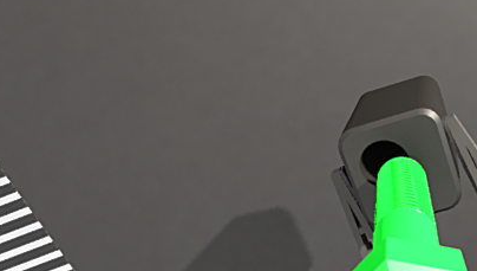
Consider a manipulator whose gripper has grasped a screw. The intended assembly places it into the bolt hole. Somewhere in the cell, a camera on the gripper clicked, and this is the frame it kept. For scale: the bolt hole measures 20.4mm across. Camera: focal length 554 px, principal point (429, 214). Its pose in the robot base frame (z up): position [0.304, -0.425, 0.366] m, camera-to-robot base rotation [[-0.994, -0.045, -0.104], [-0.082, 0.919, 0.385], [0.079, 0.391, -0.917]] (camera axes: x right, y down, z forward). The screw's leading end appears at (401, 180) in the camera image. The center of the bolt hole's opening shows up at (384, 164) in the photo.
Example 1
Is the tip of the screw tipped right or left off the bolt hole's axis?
Left

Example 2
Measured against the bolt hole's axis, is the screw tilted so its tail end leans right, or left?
Right

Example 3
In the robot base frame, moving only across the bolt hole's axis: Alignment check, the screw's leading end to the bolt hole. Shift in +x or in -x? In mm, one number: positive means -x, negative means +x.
-7.1

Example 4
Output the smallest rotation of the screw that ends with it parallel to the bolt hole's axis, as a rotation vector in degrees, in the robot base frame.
[-3, 4, 0]

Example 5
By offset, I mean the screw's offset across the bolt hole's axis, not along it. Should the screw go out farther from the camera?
No

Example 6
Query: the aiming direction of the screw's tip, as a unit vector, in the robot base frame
[-0.01, 0.01, -1.00]

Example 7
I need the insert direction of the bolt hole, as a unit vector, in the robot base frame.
[-0.08, -0.03, -1.00]

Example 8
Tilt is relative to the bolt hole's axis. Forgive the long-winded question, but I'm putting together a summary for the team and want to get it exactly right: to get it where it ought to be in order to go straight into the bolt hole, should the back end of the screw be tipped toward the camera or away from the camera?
Away

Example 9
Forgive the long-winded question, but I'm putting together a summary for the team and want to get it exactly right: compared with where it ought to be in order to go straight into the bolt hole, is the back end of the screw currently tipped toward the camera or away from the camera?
Toward

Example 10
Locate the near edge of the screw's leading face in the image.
(405, 158)

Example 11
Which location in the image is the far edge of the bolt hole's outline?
(381, 187)

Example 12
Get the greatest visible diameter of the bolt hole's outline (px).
51

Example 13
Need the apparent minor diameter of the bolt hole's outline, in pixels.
47

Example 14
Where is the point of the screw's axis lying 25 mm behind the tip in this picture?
(403, 202)

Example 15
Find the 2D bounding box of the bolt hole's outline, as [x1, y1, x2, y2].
[359, 140, 410, 188]

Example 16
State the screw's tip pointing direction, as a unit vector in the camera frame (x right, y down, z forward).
[-0.07, -0.38, 0.92]

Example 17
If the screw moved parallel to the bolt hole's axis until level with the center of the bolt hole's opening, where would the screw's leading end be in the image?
(401, 177)
